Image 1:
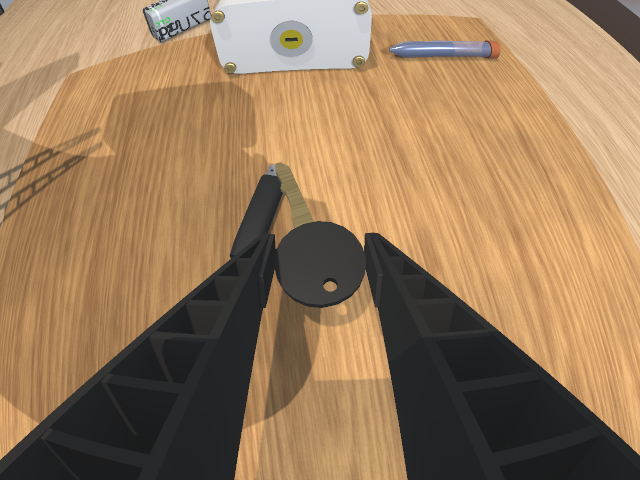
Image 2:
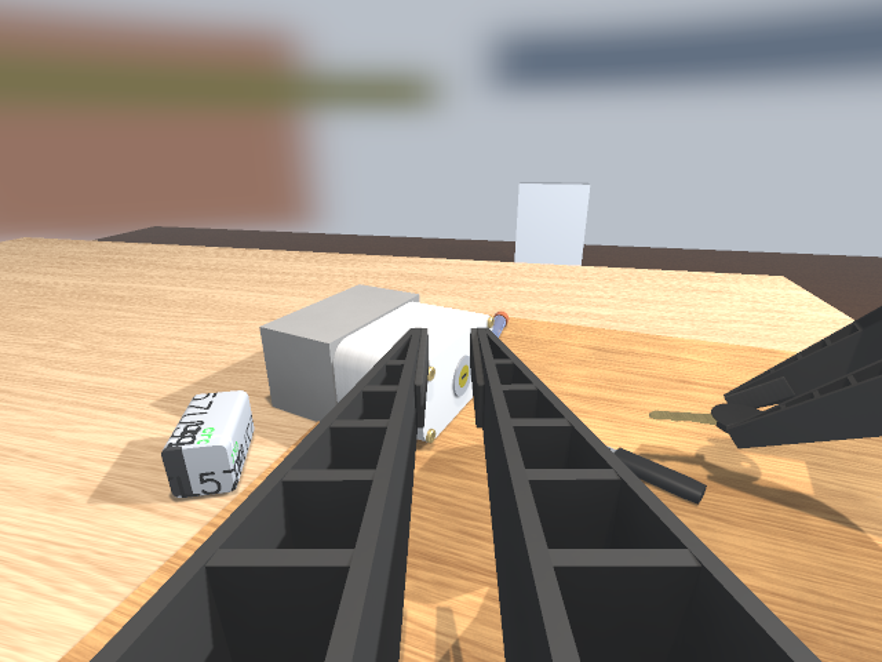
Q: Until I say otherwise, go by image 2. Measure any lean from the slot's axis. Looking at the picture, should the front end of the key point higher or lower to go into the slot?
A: higher
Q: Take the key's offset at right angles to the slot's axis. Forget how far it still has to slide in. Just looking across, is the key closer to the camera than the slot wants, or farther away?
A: closer
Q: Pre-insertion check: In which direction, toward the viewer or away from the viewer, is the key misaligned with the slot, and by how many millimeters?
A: Toward the viewer, 2 mm
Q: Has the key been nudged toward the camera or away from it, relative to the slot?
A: Toward it
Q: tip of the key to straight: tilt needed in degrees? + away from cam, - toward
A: +18.3°
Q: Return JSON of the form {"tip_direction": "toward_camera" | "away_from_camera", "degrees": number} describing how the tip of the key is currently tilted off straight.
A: {"tip_direction": "toward_camera", "degrees": 18.3}
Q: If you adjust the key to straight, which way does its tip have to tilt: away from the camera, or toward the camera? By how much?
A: Away from the camera, 18.3 degrees
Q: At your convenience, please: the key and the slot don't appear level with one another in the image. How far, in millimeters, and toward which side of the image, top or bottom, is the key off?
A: Toward the top, 2 mm
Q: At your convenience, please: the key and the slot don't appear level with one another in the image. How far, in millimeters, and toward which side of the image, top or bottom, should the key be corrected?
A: Toward the bottom, 2 mm
